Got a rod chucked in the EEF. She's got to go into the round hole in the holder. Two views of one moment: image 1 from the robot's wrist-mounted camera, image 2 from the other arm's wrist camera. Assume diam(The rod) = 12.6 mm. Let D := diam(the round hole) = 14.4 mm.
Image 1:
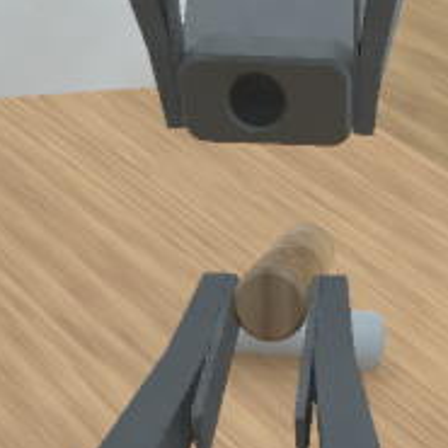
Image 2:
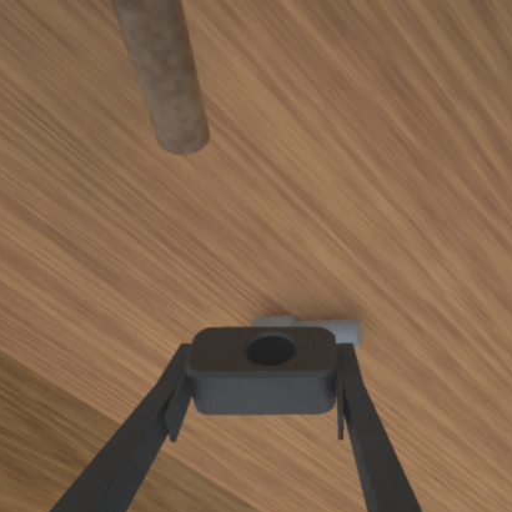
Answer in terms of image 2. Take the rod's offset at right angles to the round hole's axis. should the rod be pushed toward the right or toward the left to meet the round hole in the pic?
toward the right
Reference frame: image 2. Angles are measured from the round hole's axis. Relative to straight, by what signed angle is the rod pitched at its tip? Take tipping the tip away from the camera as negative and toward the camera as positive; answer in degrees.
-21.2°
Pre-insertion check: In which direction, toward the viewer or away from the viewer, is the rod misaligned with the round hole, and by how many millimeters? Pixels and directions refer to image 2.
Away from the viewer, 15.4 mm
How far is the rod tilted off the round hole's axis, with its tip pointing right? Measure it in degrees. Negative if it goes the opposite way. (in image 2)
+2.7
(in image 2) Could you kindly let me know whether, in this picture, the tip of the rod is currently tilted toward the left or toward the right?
The tip is tilted toward the right.
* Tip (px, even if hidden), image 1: [307, 251]
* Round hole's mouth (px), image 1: [256, 102]
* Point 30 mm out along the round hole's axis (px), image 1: [240, 151]
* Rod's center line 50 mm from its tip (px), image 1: [275, 296]
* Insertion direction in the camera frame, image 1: [-0.01, -0.60, 0.80]
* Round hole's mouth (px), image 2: [270, 348]
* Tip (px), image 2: [184, 139]
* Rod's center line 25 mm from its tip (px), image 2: [152, 22]
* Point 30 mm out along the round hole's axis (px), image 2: [261, 256]
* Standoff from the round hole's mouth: 53.9 mm
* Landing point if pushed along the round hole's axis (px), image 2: [219, 323]
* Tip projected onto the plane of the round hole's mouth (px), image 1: [322, 149]
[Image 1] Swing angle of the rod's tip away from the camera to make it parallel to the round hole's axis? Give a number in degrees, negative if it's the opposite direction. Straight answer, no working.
-20.4
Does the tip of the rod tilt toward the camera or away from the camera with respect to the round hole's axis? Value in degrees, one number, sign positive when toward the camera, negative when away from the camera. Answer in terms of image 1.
-20.4
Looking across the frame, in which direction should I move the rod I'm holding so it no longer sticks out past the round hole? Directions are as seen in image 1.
To the left.
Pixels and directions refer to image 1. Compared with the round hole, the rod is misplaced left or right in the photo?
Right
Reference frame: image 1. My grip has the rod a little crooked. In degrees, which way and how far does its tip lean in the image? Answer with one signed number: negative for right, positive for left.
-6.6°
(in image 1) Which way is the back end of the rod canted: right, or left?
It's canted left.
